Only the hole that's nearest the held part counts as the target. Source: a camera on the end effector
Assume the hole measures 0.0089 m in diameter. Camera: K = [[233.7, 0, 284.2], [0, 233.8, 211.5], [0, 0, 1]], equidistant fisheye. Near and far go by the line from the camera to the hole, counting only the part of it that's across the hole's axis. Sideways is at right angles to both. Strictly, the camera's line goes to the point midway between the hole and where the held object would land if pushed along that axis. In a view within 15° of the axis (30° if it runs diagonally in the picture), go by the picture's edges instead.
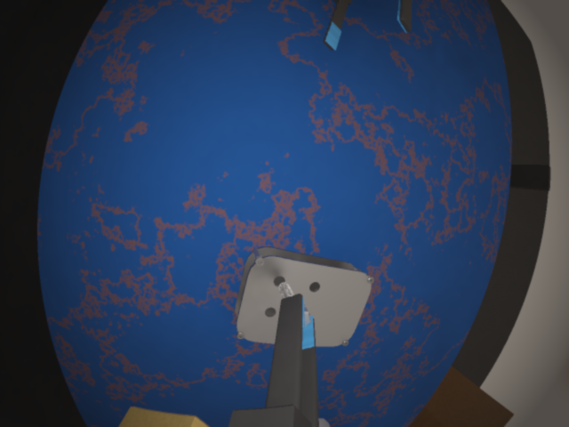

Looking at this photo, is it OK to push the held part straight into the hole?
Not yet. Move the held part 1.0 mm left. Then push it straight in.
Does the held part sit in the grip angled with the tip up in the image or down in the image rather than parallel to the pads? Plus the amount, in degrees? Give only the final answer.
1 deg up
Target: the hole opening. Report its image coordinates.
(279, 281)
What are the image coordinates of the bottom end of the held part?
(283, 287)
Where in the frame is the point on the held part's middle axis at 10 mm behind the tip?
(286, 293)
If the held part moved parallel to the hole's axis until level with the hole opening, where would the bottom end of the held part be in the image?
(280, 280)
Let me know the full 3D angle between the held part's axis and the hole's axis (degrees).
2
